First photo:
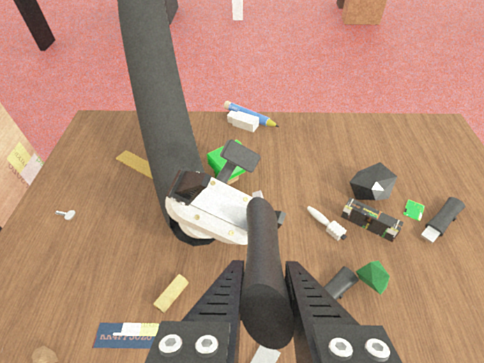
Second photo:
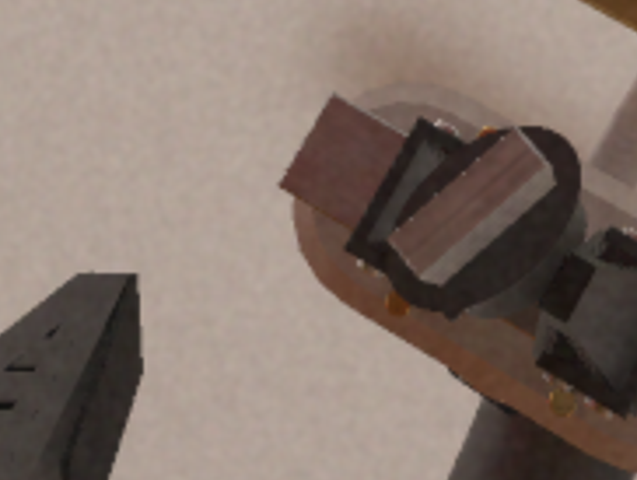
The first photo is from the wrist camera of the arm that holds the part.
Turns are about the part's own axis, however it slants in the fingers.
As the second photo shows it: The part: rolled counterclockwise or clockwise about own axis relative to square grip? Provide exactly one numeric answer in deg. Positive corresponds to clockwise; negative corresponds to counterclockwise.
+20

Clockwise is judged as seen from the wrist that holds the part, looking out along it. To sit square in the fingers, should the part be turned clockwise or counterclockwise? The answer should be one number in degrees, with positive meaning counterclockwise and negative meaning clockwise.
-20

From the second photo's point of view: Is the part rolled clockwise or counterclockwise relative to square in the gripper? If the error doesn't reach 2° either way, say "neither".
clockwise
